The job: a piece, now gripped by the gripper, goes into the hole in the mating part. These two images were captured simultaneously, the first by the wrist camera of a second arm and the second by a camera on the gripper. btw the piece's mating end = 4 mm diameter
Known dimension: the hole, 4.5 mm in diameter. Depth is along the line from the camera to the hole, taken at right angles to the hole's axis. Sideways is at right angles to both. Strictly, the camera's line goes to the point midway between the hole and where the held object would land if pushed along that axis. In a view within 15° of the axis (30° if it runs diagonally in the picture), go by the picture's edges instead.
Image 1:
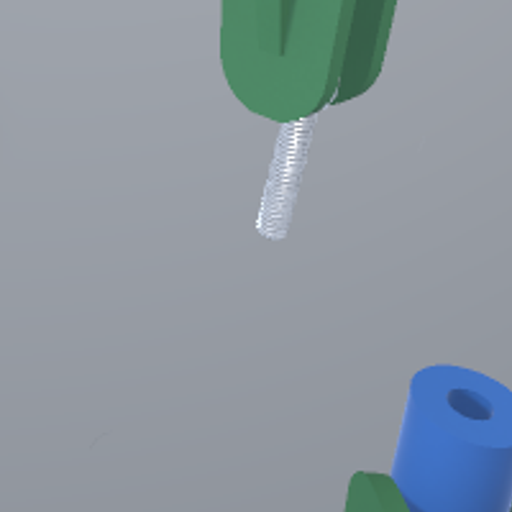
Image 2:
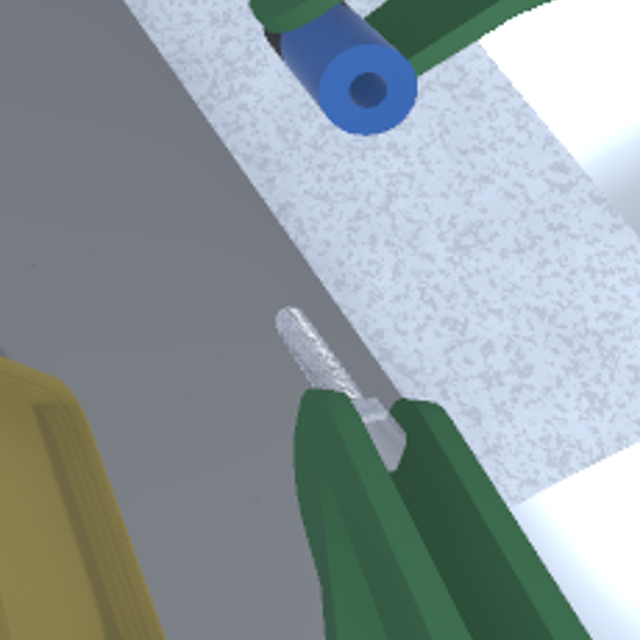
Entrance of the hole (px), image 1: [470, 404]
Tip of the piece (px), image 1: [271, 230]
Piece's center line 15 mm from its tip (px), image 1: [295, 131]
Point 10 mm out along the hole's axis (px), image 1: [490, 323]
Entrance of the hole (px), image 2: [368, 90]
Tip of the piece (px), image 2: [290, 321]
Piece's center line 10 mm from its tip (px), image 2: [322, 369]
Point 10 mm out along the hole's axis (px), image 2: [403, 127]
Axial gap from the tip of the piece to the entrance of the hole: 2.7 mm
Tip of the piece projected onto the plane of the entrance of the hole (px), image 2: [283, 307]
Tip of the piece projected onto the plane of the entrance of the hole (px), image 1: [268, 248]

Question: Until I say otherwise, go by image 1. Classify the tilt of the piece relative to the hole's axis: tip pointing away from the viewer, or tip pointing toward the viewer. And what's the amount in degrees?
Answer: Away, 4.7 degrees

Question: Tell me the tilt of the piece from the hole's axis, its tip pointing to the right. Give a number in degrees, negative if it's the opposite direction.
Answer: -4.2

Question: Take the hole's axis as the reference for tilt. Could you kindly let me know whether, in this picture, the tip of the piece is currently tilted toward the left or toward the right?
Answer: The tip is tilted toward the left.

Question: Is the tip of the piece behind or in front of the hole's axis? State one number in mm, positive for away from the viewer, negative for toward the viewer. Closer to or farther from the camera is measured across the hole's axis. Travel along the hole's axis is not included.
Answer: 17.9

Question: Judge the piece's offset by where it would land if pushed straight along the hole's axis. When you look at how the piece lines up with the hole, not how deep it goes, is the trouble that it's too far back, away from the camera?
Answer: Yes

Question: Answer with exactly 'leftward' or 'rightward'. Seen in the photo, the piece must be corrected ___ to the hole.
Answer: rightward

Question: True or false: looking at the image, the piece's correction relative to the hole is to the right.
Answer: True
